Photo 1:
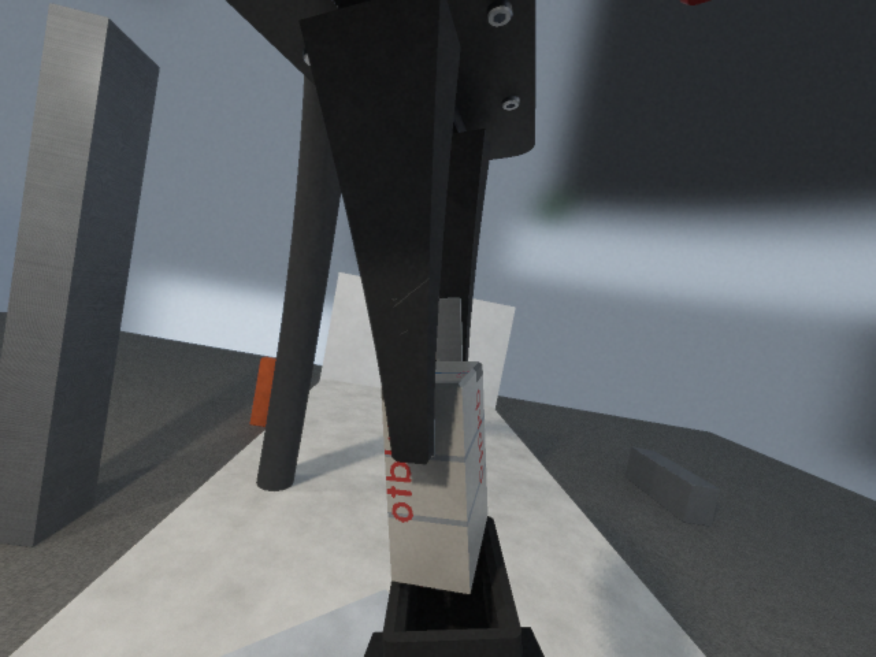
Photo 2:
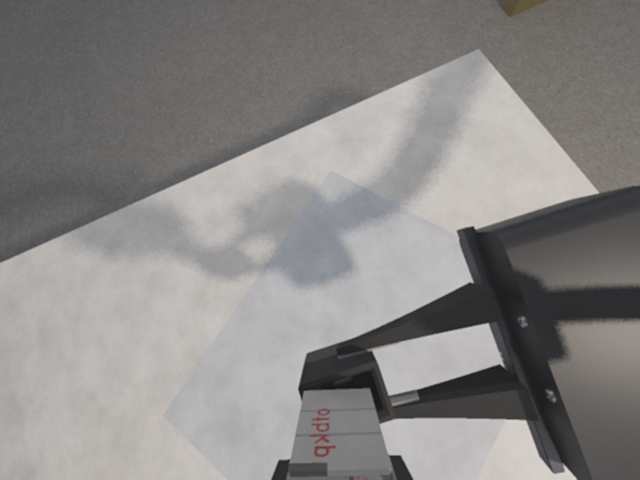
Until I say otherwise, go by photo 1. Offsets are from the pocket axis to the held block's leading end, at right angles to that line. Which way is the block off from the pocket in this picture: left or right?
left

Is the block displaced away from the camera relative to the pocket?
Yes

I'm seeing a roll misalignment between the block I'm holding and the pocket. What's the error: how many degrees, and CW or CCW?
15° CW

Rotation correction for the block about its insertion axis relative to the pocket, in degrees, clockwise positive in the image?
-15

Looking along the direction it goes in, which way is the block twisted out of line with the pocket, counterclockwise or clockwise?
It's twisted 15° clockwise out of line.
